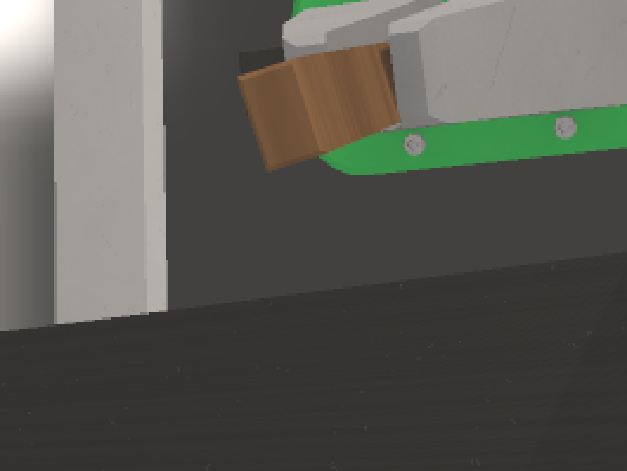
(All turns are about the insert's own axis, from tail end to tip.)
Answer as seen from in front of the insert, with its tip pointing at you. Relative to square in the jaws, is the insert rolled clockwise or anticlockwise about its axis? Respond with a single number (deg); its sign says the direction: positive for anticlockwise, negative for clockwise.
11
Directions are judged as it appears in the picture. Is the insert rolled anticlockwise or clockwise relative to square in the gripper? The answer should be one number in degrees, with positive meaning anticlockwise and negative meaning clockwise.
11
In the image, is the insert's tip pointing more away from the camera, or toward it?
Toward
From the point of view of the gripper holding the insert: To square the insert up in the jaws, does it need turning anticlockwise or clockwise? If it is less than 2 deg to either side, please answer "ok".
Anticlockwise
